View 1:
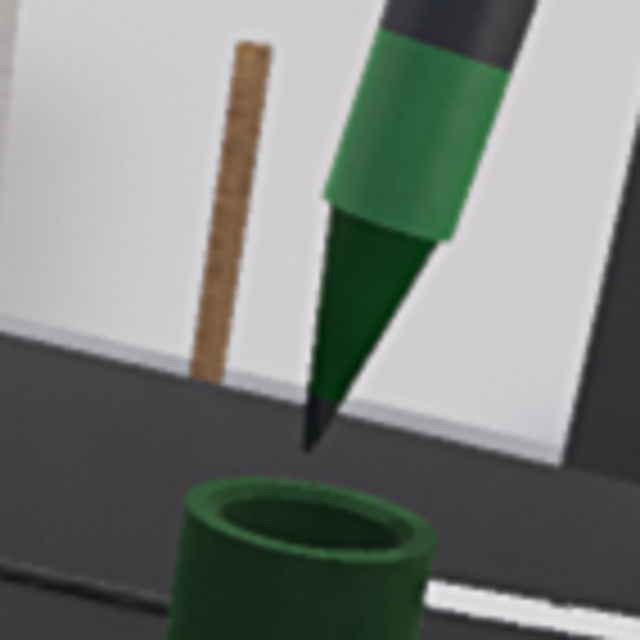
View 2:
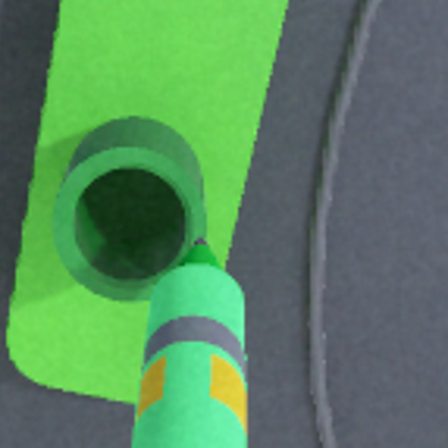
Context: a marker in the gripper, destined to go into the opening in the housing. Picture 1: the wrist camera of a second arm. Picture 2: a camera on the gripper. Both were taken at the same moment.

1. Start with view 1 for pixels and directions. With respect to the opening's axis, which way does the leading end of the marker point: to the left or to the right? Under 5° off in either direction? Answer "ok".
Left
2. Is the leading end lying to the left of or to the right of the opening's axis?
Left
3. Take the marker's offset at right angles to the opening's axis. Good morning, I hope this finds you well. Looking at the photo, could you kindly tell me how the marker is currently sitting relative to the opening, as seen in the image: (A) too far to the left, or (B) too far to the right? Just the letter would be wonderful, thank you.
A
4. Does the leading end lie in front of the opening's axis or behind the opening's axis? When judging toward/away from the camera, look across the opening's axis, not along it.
Behind
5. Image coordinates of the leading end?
(306, 450)
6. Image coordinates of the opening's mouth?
(311, 516)
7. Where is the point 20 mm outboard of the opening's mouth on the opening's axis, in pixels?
(338, 359)
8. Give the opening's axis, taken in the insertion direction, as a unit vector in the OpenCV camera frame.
[-0.14, 0.92, 0.36]
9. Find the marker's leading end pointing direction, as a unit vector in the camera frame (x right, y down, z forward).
[-0.30, 0.88, 0.36]
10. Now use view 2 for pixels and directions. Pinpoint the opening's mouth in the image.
(129, 226)
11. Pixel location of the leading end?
(201, 241)
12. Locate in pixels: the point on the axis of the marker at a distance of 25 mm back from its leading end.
(197, 293)
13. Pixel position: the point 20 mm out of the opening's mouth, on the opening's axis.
(126, 251)
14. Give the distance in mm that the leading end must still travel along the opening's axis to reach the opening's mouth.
4.6 mm
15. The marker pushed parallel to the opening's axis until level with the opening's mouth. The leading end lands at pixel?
(200, 235)
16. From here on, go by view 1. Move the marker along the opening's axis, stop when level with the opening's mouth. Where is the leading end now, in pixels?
(300, 483)
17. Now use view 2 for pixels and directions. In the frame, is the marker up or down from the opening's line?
It's down from the line in the frame.
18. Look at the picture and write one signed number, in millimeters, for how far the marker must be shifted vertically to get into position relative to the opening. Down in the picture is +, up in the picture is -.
-1.8 mm
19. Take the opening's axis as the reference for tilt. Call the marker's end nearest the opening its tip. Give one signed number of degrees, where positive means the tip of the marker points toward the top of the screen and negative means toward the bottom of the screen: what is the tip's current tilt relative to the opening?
8.9
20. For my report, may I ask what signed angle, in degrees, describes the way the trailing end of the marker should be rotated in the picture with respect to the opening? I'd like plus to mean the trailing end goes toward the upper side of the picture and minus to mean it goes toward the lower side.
+8.9°
